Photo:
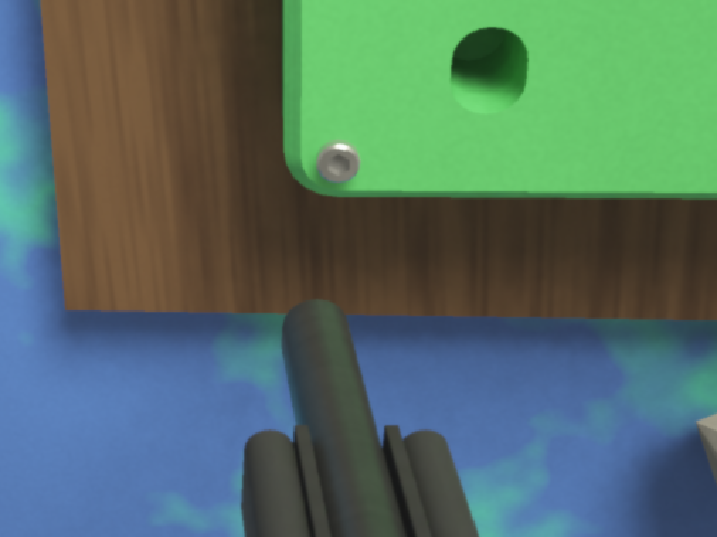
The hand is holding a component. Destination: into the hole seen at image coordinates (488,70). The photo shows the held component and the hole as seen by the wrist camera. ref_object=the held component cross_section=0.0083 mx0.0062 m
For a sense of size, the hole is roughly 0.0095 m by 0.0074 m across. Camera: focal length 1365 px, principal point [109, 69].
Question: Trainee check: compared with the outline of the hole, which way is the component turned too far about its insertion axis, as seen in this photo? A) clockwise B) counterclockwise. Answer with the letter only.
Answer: A
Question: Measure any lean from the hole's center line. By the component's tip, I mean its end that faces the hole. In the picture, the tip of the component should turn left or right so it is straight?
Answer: right
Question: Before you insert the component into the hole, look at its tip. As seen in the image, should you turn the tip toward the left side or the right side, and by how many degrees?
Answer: The right side, 5.9 degrees
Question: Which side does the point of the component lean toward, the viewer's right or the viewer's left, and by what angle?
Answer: The viewer's left, 5.9°
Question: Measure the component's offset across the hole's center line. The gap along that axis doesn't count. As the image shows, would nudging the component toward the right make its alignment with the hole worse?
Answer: No
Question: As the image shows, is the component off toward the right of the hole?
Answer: No
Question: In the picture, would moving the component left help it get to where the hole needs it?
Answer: No
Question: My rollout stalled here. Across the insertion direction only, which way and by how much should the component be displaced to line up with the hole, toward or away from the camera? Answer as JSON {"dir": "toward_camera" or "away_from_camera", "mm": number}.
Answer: {"dir": "toward_camera", "mm": 16.9}
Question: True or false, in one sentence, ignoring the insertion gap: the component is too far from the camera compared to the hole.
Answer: True, it is too far from the camera.
